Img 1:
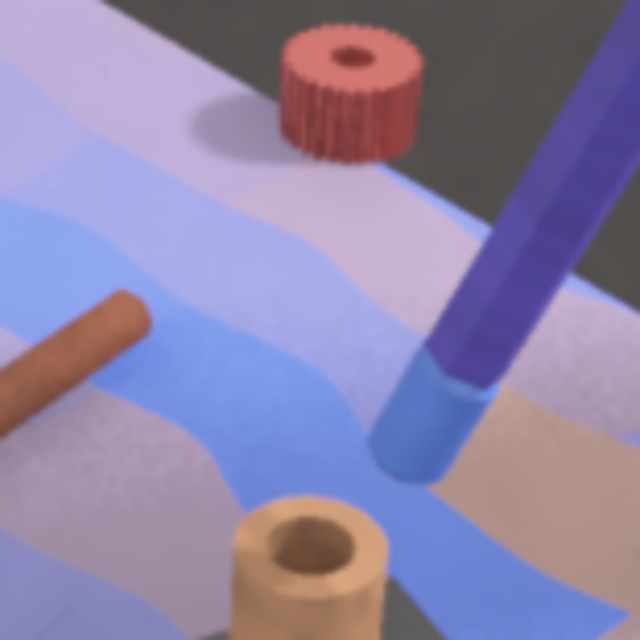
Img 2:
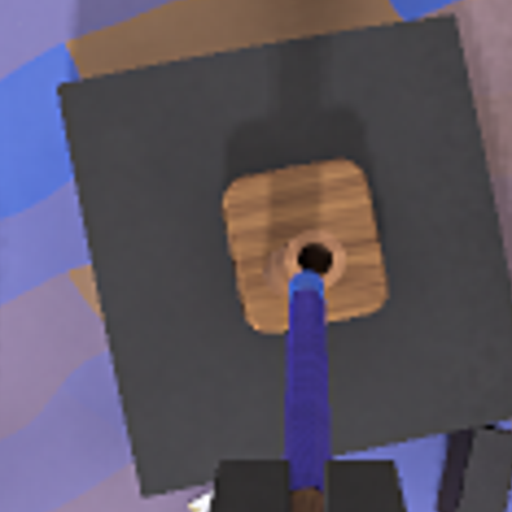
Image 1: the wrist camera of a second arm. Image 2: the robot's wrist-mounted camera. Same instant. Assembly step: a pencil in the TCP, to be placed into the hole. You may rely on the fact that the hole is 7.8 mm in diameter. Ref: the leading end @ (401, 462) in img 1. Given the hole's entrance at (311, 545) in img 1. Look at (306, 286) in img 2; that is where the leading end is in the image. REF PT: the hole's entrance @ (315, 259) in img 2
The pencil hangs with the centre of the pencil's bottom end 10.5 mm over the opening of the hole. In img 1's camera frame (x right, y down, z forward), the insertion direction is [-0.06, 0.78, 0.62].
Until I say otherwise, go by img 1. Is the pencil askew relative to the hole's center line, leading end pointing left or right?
left
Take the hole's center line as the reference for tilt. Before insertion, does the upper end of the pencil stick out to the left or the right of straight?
right
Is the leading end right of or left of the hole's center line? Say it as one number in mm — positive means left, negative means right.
-7.0
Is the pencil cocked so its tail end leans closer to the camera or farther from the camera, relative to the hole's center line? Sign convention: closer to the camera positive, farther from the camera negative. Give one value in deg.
-2
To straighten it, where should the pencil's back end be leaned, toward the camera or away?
It should be leaned toward the camera.
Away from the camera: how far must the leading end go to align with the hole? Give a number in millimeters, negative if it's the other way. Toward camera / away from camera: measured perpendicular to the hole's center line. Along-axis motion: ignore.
0.6
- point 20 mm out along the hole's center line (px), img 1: (325, 357)
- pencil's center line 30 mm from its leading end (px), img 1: (576, 177)
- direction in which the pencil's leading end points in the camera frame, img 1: [-0.41, 0.72, 0.56]
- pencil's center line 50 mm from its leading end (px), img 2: (306, 375)
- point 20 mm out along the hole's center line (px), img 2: (327, 254)
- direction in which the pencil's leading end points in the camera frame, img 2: [-0.01, -0.45, 0.89]
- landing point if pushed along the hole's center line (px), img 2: (301, 288)
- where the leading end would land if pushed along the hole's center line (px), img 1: (391, 557)
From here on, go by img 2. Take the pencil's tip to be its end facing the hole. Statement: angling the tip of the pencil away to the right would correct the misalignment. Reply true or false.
false
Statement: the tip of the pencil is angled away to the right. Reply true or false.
true
